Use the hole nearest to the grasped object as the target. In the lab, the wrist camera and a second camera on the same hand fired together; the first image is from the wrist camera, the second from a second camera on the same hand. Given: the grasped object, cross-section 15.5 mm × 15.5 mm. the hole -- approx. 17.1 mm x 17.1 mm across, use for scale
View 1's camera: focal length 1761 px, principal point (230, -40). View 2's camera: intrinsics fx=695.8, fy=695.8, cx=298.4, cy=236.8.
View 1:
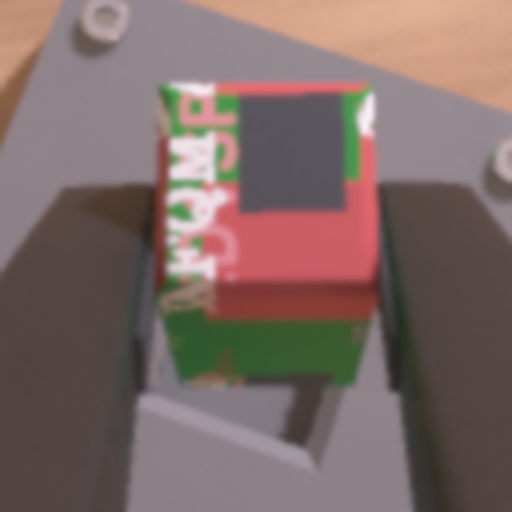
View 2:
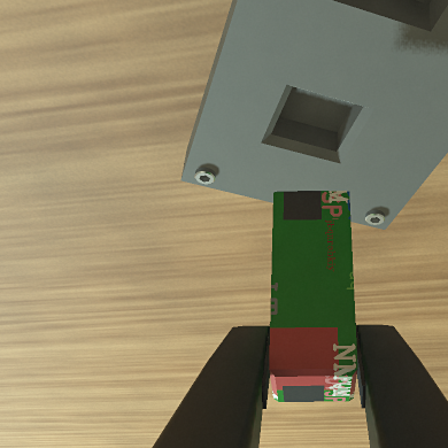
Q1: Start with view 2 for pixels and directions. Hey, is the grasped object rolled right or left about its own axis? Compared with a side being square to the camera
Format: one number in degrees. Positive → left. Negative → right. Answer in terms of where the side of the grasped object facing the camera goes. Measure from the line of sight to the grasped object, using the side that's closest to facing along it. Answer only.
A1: 0
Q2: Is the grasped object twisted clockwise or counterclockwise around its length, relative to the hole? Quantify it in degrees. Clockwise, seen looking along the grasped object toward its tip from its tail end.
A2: Counterclockwise, 20 deg
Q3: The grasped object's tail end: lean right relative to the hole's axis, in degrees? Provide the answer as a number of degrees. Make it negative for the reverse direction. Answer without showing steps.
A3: 3
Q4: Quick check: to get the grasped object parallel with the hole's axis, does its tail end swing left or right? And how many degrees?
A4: Left, 3 deg
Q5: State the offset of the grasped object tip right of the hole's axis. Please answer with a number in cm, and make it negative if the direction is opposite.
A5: 0.02
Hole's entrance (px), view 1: (255, 340)
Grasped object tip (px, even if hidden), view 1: (266, 302)
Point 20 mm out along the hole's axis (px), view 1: (266, 305)
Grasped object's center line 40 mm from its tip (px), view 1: (265, 184)
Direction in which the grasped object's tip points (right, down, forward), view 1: [0.02, 0.39, 0.92]
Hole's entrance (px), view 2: (315, 126)
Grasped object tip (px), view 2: (311, 209)
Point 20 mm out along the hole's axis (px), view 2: (311, 195)
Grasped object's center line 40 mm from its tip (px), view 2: (313, 389)
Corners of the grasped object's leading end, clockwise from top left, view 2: (278, 191), (344, 190), (342, 226), (281, 226)
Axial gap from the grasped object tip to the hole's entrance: 2.41 cm
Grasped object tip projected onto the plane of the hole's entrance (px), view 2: (316, 125)
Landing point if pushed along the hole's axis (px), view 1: (253, 345)
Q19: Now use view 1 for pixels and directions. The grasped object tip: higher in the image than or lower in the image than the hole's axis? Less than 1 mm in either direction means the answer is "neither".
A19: neither
